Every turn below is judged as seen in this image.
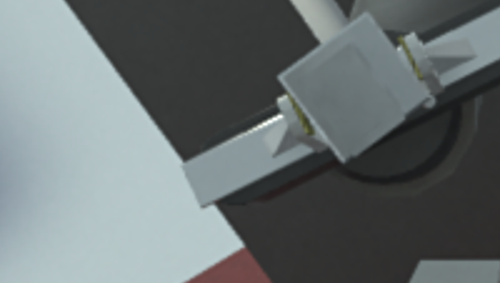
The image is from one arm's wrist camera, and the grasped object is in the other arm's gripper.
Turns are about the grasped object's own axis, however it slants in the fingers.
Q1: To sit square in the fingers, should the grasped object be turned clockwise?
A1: yes
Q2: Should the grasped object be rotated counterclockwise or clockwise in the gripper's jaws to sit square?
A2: clockwise
